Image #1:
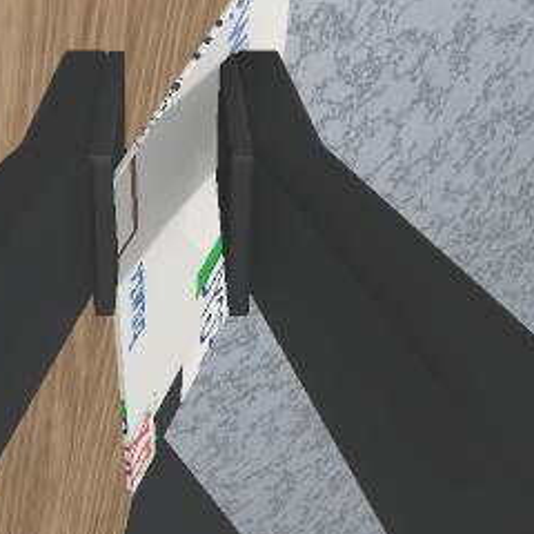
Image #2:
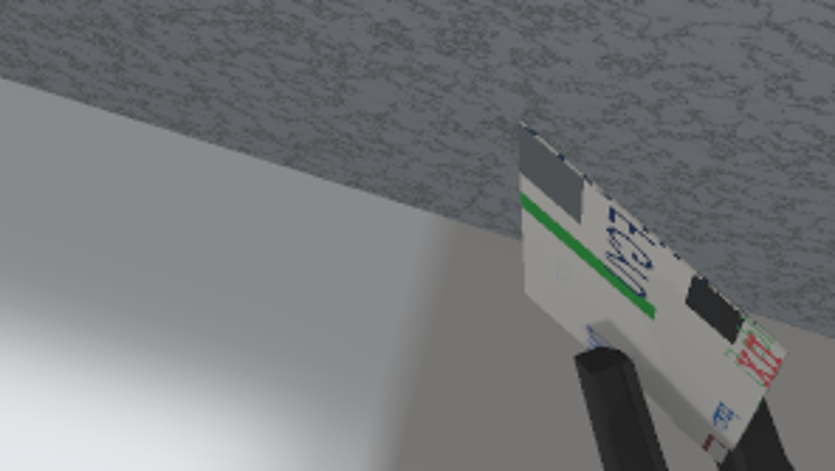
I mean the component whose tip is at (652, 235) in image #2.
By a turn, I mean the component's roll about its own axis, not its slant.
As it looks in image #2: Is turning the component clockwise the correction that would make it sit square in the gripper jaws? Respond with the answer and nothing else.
Yes
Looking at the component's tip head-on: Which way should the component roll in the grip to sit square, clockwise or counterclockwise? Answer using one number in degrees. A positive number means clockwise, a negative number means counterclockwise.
27
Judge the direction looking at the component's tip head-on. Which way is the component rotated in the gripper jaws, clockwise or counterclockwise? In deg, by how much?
Counterclockwise, 27°
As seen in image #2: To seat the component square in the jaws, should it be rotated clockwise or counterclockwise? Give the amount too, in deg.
Clockwise, 27°
